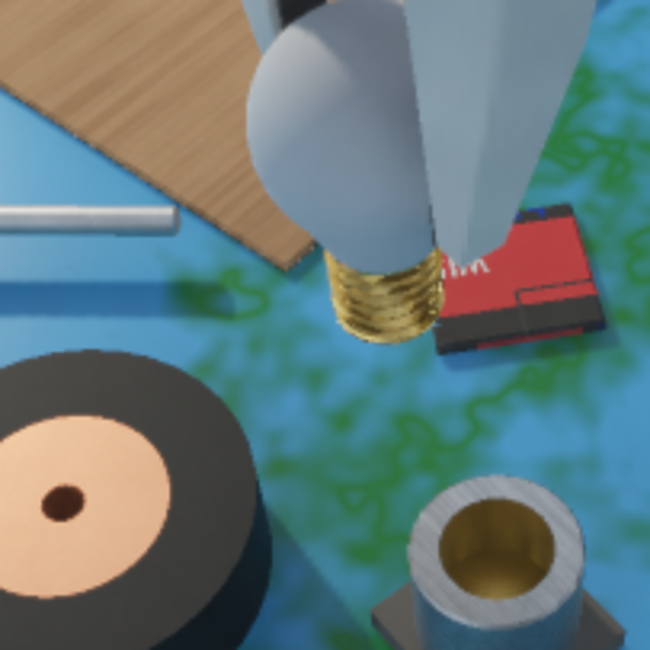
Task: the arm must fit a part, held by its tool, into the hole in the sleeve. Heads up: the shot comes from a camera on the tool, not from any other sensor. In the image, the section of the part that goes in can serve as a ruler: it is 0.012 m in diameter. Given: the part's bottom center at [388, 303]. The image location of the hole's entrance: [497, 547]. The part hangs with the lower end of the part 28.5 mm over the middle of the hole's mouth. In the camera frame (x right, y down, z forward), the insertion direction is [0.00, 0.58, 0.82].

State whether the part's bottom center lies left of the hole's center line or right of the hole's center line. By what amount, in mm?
10.6 mm left

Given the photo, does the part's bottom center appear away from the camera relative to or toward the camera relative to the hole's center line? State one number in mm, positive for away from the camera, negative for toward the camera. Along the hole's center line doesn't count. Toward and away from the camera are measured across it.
13.9

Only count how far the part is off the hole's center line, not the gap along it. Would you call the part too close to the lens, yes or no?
No
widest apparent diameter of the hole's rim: 117 px
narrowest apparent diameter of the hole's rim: 101 px
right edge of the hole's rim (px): [555, 544]
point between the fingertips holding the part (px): [382, 161]
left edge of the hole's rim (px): [438, 551]
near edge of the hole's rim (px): [500, 599]
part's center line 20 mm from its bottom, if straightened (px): [376, 170]
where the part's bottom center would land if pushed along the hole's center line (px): [402, 452]
